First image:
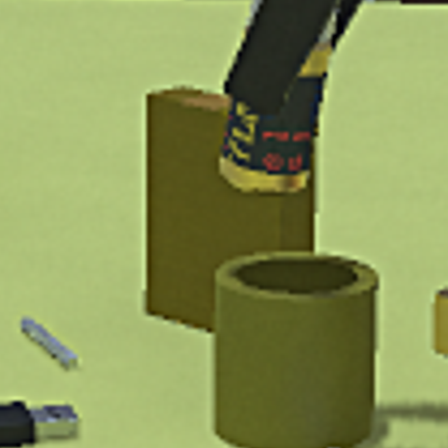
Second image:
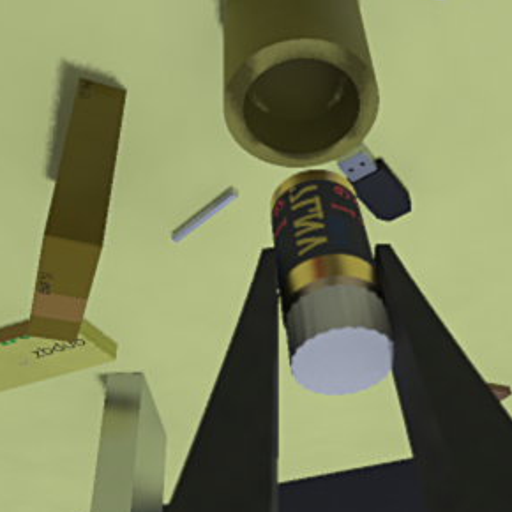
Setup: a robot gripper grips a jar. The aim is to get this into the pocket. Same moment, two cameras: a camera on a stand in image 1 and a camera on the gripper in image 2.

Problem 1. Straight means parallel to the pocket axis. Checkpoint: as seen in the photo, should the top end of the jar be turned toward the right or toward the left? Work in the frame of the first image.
left

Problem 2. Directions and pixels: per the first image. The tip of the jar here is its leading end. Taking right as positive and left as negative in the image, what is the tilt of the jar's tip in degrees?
-9°

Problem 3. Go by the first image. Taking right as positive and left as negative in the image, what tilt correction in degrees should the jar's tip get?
9°

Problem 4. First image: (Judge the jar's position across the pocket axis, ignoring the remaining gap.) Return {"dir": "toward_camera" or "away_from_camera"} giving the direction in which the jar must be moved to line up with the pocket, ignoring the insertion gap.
{"dir": "toward_camera"}

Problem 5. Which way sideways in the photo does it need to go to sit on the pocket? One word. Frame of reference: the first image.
right

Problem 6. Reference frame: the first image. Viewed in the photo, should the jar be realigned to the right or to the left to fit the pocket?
Right

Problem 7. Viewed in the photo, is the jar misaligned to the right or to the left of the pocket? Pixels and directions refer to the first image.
Left

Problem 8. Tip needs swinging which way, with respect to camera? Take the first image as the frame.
Toward the camera.

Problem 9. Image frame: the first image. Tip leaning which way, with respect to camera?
Away from the camera.
